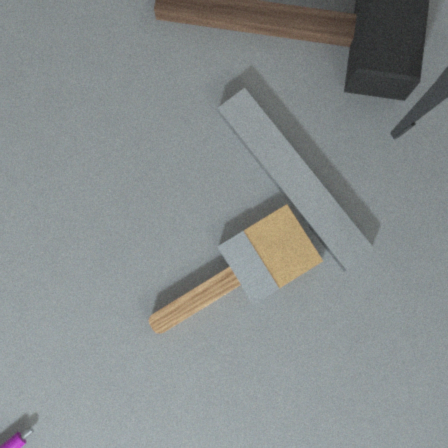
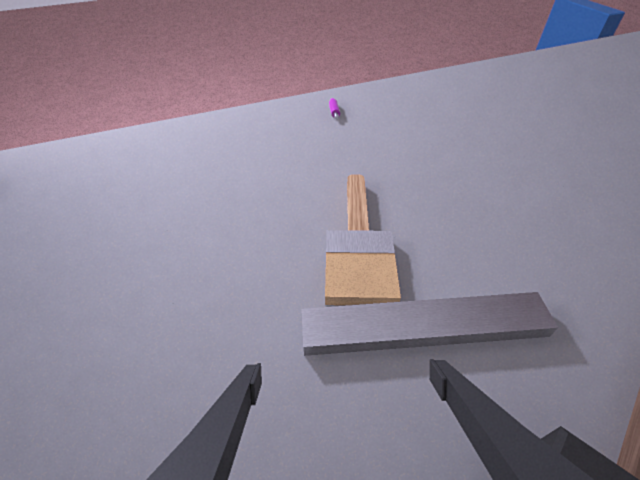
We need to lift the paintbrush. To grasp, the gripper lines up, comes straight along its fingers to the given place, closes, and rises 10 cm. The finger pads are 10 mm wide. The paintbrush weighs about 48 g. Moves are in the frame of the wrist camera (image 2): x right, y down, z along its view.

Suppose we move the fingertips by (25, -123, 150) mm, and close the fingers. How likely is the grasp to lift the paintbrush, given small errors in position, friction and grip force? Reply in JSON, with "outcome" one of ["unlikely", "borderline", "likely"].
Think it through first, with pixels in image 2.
Open fingertips: (318, 169) and (406, 167)
Their height above the table: 58 mm
Way in: clear.
Between the pads: nothing. They close 53 mm to the side of it.
Answer: {"outcome": "unlikely"}

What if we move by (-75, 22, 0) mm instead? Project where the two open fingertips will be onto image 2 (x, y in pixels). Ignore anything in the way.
(99, 421) and (267, 417)

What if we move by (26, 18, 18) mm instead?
(318, 395) and (469, 392)

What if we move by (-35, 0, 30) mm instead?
(205, 352) and (347, 349)

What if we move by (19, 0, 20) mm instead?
(304, 358) and (453, 355)

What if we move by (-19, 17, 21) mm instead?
(230, 390) and (379, 387)

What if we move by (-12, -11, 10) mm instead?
(241, 342) and (399, 339)

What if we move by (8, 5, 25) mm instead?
(284, 364) and (430, 360)
